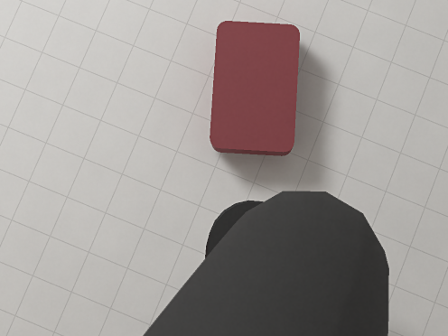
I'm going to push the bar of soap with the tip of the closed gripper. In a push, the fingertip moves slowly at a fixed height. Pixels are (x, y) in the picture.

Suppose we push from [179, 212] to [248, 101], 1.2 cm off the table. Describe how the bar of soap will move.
It slides along with almost no turn.
